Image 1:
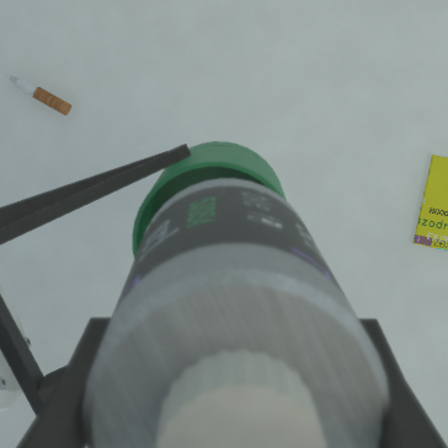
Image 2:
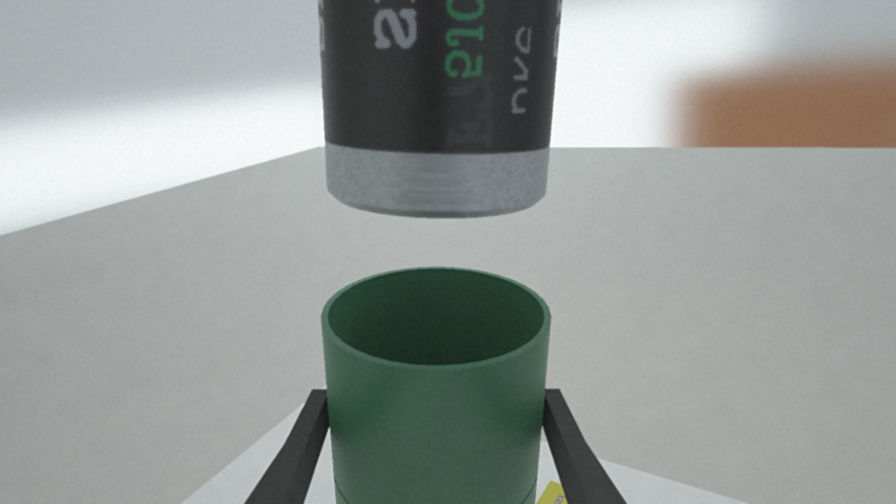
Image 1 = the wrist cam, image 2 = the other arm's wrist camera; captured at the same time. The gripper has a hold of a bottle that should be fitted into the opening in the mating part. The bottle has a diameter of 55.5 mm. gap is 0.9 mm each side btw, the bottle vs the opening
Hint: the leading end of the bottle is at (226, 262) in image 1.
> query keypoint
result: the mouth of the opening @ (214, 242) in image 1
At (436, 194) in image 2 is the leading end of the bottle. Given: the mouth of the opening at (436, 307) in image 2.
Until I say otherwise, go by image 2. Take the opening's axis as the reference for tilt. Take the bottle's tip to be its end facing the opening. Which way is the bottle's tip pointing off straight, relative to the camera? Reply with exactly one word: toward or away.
toward
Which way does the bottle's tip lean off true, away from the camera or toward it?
Toward
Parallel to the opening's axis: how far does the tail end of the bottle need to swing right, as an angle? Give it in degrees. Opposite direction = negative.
-1
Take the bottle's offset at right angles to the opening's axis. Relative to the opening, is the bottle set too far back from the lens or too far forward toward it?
Too far back from the lens, 5 mm.
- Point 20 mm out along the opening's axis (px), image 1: (212, 259)
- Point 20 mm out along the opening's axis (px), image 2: (436, 236)
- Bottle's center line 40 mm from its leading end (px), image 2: (440, 26)
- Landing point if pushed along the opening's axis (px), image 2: (436, 299)
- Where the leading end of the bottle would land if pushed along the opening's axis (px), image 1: (227, 236)
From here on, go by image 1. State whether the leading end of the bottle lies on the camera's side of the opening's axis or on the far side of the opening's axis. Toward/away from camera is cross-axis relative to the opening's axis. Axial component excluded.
Camera's side
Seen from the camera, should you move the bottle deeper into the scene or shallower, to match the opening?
Deeper
